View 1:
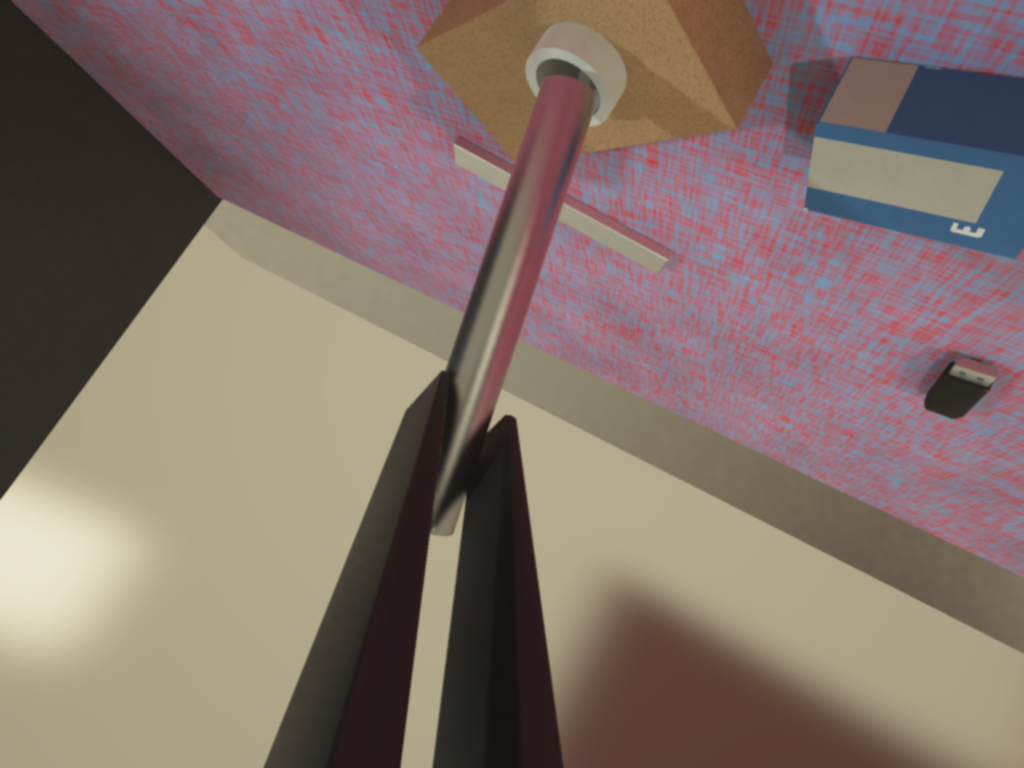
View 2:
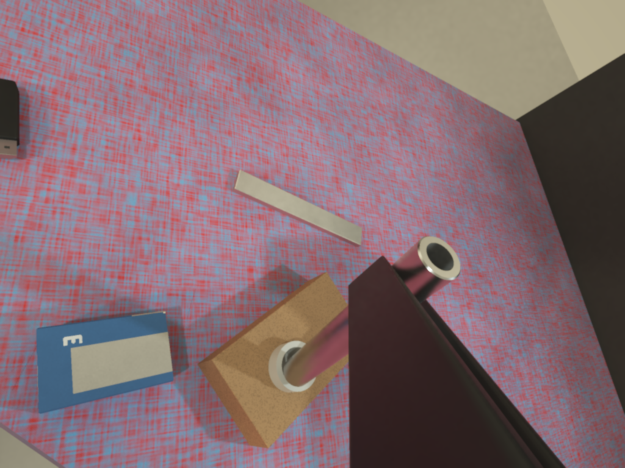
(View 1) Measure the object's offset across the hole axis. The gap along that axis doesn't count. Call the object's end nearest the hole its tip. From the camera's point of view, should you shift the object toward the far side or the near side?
The far side

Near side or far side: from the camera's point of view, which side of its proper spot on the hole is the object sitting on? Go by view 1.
Near side

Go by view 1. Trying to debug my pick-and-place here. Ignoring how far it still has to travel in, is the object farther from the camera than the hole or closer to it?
Closer

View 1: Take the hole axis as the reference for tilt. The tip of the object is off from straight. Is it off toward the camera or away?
toward

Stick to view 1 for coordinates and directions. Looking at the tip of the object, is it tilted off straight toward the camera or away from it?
Toward

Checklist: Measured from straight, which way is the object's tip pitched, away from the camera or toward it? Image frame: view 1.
The tip is pitched 7° toward the camera.

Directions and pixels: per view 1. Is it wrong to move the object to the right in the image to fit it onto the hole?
Yes

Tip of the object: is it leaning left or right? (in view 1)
Left.
